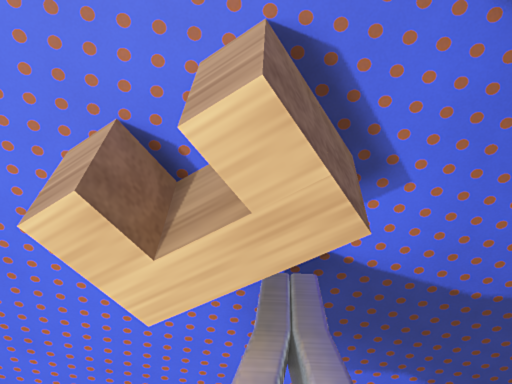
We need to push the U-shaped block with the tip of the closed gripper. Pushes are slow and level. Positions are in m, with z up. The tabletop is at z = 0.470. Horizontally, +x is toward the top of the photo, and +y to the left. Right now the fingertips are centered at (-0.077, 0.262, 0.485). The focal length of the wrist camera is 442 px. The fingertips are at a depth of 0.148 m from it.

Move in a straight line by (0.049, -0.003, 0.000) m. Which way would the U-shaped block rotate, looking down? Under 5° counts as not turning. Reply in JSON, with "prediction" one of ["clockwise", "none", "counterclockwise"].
{"prediction": "counterclockwise"}
